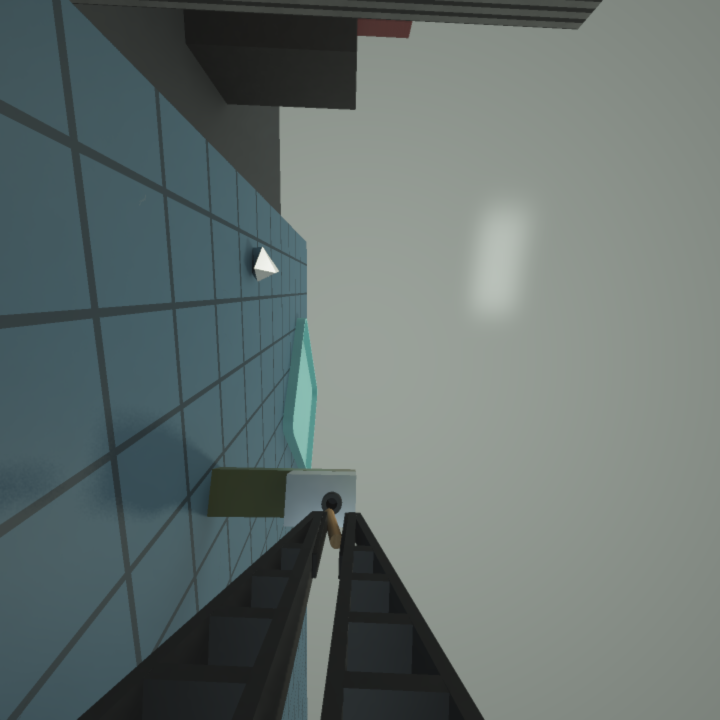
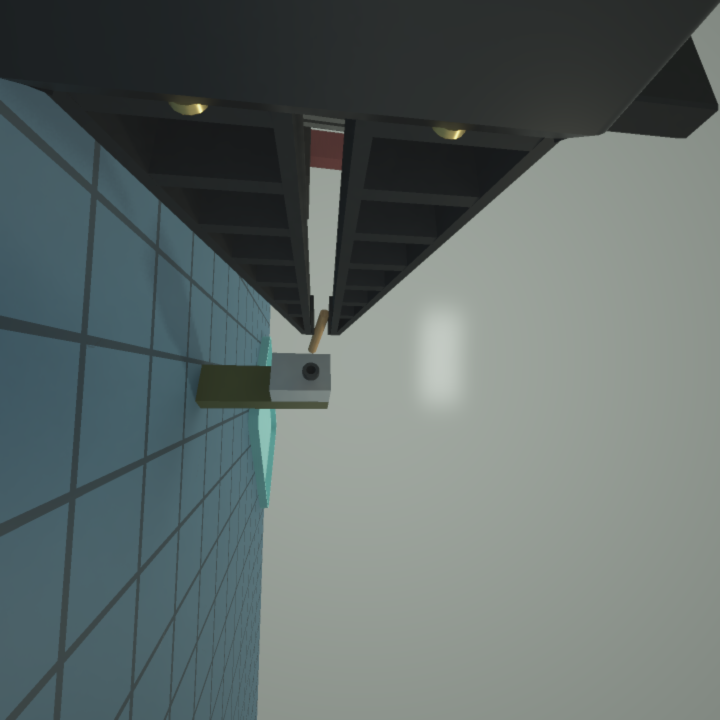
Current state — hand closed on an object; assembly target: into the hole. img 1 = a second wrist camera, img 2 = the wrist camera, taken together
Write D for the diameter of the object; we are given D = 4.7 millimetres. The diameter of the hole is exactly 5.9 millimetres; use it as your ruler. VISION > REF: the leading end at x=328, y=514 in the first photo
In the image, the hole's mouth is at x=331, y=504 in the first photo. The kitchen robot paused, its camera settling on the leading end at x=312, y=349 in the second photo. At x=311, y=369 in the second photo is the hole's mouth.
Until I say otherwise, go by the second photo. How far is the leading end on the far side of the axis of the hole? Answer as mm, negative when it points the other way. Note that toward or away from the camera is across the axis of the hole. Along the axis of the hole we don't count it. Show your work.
Leading end at x=312, y=349, hole at x=311, y=369
Gap along the axis ≈ 24.7 mm
Pushed straight in, it lands at x=311, y=369
Its miss has a component of 0.5 px farther from the camera
Scale that way ≈ 1.45 px/mm
Offset = 0.5 / 1.45 = 0.3 mm
=> +0.3

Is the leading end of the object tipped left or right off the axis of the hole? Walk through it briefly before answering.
Leading end at x=312, y=349
30 mm back along its center line: x=322, y=320
If it were straight, that would be at x=313, y=318
The difference has a component of 8.5 px right
At about 2.11 px/mm, that's 8.5 / 2.11 = 4.0 mm
Its rear end leans asin(4.0 / 30) = 8° that way, so its leading end points left
=> Left

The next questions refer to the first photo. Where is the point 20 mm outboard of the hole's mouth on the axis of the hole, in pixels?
x=329, y=512

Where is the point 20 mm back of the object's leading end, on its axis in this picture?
x=332, y=527

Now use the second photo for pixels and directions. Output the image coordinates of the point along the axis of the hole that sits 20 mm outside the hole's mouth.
x=311, y=354

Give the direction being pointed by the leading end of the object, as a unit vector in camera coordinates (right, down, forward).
[-0.28, 0.44, 0.85]

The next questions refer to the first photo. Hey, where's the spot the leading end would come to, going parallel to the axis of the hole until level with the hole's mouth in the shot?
x=331, y=503

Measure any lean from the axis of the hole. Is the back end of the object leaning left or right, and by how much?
Right, 8°
